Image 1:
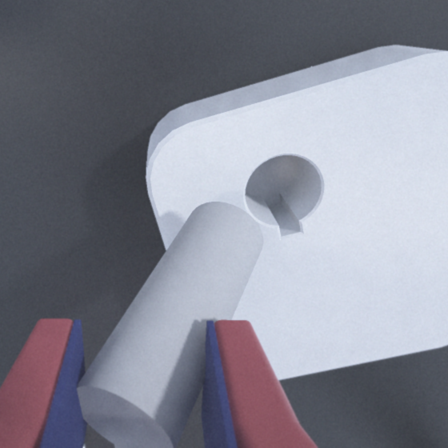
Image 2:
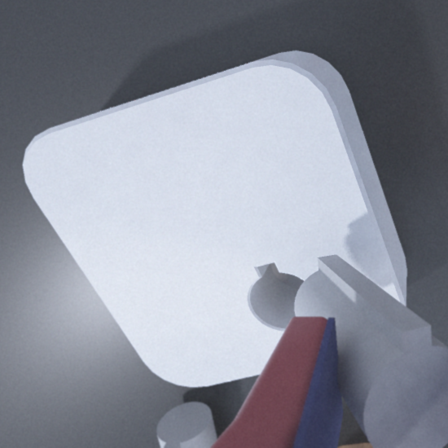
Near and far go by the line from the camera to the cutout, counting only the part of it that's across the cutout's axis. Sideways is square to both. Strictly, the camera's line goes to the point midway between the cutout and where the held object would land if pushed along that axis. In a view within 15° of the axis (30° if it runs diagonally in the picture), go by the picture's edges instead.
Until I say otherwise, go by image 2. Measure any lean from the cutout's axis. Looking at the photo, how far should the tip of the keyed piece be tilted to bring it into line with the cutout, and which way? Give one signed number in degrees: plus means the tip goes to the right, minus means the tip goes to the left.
18°
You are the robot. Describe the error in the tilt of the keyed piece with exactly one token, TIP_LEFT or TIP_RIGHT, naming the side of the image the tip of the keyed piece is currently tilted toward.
TIP_LEFT
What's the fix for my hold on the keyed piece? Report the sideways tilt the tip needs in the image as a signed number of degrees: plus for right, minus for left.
18°
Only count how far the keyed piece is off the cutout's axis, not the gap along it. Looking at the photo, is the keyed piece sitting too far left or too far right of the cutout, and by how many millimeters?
Too far right, 10 mm
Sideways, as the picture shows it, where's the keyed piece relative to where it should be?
Too far right
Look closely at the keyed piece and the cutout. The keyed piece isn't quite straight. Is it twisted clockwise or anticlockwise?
clockwise
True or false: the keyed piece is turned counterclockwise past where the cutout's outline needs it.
False
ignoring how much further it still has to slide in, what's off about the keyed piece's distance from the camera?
it's too close
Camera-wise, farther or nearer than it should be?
Nearer
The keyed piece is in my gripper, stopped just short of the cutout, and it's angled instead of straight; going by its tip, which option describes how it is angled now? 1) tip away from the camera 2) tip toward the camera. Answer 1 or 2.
1
